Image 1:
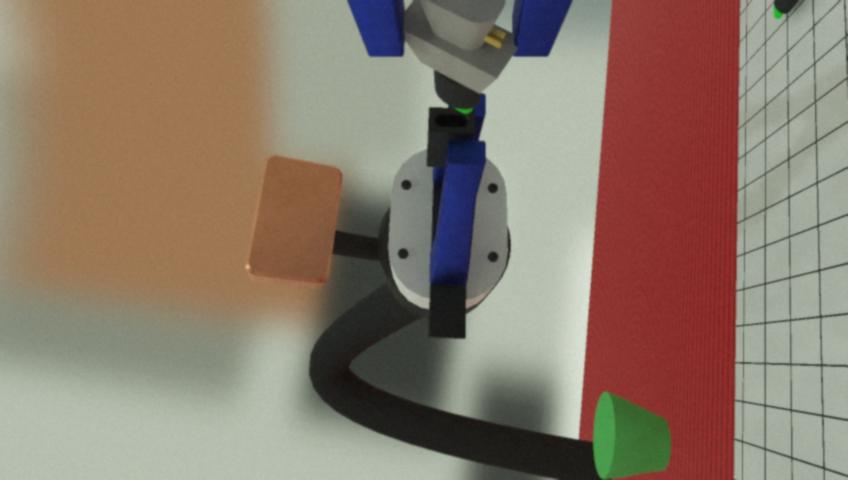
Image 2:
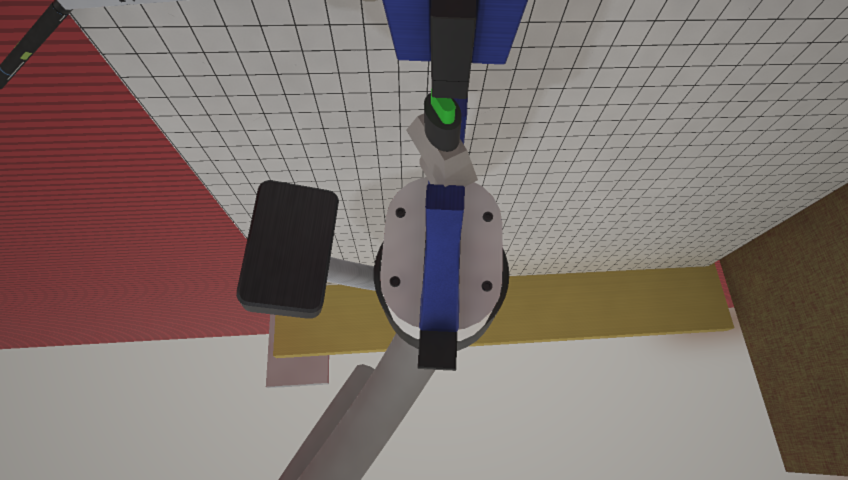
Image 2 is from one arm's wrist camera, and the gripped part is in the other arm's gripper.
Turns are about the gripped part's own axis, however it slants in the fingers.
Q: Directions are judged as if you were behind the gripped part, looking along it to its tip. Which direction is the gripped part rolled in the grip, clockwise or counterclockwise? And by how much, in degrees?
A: clockwise, 31°

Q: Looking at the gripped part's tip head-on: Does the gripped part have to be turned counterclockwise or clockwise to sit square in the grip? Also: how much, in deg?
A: clockwise, 31°

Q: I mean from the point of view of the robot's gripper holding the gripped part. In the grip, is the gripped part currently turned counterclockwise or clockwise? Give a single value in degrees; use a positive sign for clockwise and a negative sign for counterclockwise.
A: 31
